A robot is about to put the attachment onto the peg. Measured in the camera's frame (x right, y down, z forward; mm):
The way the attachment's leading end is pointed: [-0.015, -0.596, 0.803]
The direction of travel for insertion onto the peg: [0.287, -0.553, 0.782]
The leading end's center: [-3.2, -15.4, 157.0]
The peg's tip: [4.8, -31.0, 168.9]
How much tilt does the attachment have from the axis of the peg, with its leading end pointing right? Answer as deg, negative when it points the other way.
-18

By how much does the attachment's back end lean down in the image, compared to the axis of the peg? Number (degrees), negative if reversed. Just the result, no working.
1

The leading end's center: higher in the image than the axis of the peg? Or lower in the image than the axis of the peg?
Lower

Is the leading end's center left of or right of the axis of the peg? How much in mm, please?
2.3 mm left
